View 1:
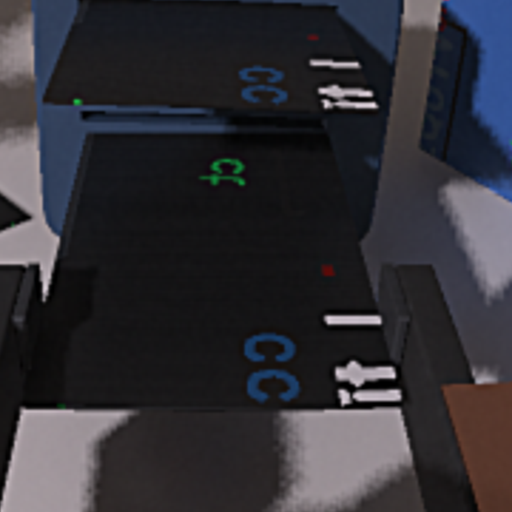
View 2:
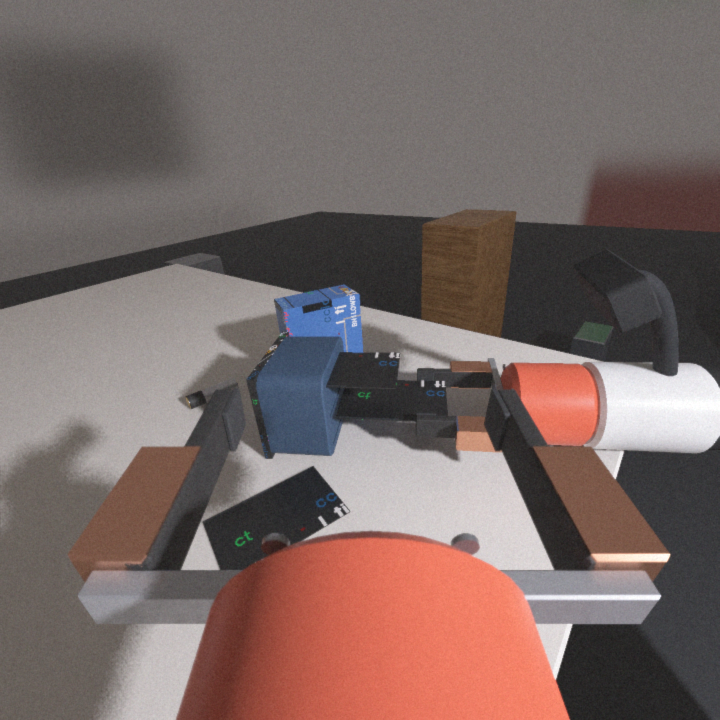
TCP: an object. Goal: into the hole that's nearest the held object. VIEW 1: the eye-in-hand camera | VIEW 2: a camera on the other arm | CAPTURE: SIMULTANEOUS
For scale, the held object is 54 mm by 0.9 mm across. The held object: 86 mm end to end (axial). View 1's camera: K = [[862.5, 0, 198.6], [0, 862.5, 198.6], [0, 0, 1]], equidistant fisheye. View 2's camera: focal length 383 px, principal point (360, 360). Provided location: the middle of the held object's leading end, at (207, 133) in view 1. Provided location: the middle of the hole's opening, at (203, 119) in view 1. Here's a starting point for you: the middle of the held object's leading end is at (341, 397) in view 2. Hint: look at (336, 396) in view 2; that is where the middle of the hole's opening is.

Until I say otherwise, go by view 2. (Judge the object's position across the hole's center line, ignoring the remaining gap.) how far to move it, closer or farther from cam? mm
closer, 1.6 mm
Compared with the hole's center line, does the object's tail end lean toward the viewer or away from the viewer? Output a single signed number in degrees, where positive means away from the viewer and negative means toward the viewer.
0
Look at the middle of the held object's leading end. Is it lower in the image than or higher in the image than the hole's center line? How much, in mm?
Lower, 0.6 mm
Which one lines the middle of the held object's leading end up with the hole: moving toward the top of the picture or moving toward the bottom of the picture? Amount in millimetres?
Up, 0.6 mm
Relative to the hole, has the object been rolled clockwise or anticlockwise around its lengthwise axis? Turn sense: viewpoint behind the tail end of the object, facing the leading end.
Anticlockwise
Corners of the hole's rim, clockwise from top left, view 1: (80, 111), (326, 118), (324, 129), (80, 121)
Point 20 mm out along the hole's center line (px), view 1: (203, 161)
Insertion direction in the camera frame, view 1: [0.00, -0.51, 0.86]
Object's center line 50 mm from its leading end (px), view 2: (401, 399)
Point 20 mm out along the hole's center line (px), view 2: (360, 397)
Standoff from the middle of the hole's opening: 3.8 mm
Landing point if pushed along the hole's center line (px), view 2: (337, 397)
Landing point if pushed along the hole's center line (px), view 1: (207, 125)
